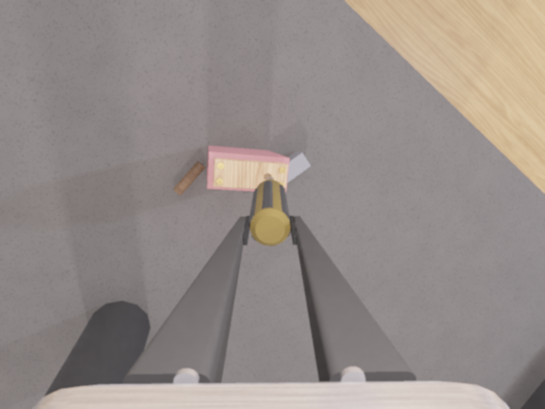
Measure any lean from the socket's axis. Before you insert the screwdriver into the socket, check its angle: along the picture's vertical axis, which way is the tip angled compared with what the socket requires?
Up

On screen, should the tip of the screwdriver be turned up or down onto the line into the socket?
down

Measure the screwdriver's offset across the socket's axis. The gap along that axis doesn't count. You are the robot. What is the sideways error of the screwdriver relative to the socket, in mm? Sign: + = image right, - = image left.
-2.2 mm

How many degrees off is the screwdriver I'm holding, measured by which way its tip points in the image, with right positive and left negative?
11°

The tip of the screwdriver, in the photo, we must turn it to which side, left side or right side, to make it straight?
left
